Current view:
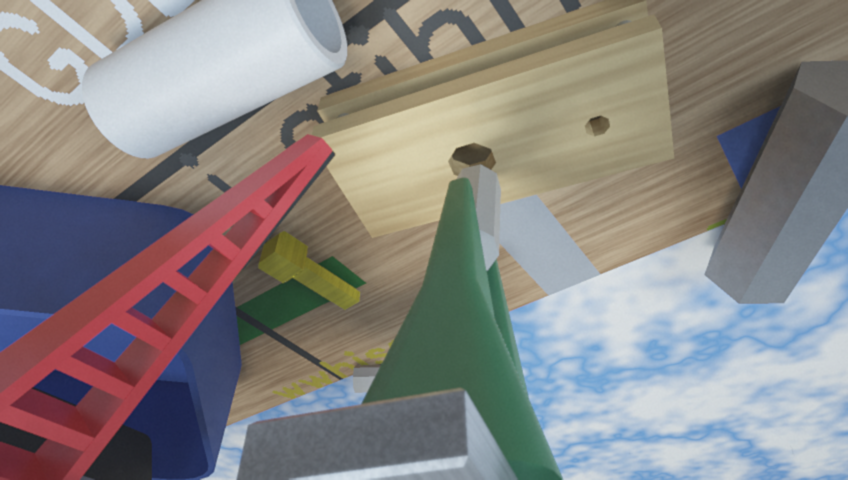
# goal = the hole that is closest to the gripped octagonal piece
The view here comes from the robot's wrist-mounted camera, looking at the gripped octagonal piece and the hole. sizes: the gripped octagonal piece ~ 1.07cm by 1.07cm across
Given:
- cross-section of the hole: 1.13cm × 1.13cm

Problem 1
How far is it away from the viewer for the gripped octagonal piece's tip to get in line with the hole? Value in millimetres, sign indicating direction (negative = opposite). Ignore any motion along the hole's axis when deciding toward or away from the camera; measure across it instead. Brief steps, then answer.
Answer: Leading end at [477, 186], hole at [472, 162]
Gap along the axis ≈ 8.7 mm
Pushed straight in, it lands at [475, 163]
Its miss has a component of 1.6 px away from the viewer
Scale that way ≈ 3.1 px/mm
Offset = 1.6 / 3.1 = 0.5 mm
=> -0.5
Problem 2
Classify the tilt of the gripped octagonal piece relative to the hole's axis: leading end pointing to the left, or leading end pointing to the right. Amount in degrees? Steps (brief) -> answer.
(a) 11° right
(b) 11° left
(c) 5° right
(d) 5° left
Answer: Leading end at [477, 186]
10 mm back along its center line: [475, 206]
If it were straight, that would be at [479, 214]
The difference has a component of 3.7 px to the left
At about 4.37 px/mm, that's 3.7 / 4.37 = 0.8 mm
Its rear end leans asin(0.8 / 10) = 5° that way, so its leading end points to the right
=> c
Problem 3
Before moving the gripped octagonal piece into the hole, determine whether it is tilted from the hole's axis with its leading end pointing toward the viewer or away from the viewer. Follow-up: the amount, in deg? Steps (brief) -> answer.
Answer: Leading end at [477, 186]
10 mm back along its center line: [475, 206]
If it were straight, that would be at [479, 214]
The difference has a component of 7.8 px toward the viewer
At about 3.16 px/mm, that's 7.8 / 3.16 = 2.5 mm
Its rear end leans asin(2.5 / 10) = 14° that way, so its leading end points away from the viewer
=> away, 14°
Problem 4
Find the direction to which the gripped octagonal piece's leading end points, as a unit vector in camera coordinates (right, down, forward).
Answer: [0.12, -0.53, 0.84]
